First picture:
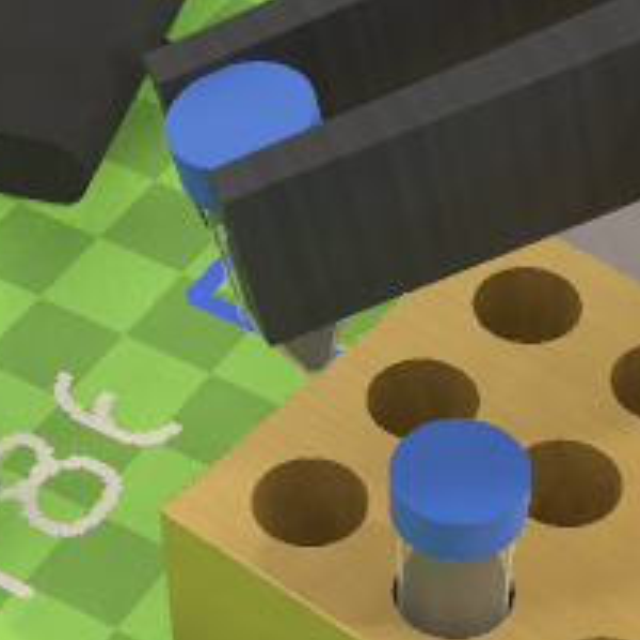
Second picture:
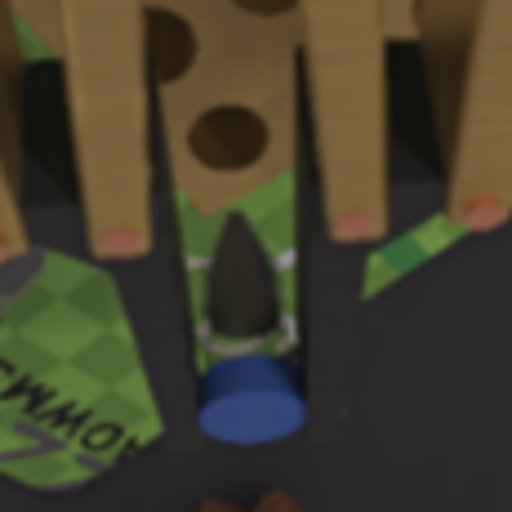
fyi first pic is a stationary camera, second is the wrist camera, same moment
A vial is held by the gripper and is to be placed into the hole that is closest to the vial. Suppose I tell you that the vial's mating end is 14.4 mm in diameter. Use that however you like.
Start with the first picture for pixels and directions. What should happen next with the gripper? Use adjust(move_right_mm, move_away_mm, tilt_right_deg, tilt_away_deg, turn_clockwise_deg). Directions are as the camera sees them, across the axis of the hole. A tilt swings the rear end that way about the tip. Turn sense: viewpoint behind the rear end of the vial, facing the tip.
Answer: adjust(-1.4, -1.4, 11, 1, 0)
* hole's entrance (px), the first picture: (310, 501)
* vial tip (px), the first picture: (317, 366)
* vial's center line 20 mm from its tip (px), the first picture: (282, 251)
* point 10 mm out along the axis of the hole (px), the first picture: (308, 450)
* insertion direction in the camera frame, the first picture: [-0.01, 0.61, 0.80]
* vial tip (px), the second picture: (236, 213)
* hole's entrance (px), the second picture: (228, 139)
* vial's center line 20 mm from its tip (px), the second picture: (244, 307)
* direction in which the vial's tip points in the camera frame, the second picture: [-0.11, -0.87, 0.47]
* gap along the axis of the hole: 23.8 mm
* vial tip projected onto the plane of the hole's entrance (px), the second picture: (223, 132)
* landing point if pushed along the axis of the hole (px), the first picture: (320, 493)
